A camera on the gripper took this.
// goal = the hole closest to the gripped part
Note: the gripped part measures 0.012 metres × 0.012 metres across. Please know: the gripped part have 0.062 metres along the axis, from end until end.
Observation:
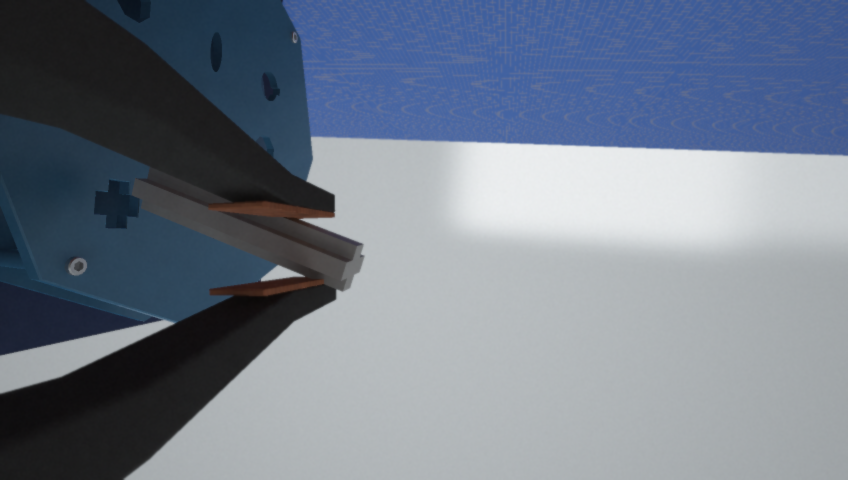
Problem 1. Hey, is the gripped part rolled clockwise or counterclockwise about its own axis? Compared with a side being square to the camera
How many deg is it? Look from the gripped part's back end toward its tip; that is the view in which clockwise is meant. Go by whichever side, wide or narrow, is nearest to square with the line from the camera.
17° counterclockwise
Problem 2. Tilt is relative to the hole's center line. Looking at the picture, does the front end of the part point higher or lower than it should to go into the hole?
higher
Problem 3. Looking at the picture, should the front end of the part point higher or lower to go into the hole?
lower
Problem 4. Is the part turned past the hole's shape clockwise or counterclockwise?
counterclockwise
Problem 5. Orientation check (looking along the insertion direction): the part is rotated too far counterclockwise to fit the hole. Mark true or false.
True
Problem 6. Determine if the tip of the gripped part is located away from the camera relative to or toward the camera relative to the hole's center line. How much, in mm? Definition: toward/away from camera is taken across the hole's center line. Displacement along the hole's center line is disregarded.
3.2 mm toward
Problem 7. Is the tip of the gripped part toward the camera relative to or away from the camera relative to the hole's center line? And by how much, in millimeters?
3.2 mm toward
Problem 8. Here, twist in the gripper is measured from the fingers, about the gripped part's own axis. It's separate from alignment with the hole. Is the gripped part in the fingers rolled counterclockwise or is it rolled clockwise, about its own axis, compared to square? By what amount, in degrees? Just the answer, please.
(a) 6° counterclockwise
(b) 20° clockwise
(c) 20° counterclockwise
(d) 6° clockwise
a
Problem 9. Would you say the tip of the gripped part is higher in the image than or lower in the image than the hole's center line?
Higher
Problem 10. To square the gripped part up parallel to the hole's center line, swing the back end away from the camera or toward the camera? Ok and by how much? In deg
1° toward
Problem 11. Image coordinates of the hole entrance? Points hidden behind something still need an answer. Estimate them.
x=118, y=204
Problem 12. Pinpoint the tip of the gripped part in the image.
x=152, y=187
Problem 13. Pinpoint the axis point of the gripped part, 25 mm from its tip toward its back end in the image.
x=229, y=217
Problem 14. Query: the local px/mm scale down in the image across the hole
3.5
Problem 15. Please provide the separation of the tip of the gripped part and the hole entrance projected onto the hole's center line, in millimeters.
14.8
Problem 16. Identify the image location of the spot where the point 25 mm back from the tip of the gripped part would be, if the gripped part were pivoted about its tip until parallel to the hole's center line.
x=232, y=192
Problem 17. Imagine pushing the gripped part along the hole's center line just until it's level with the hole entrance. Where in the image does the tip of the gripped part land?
x=108, y=184
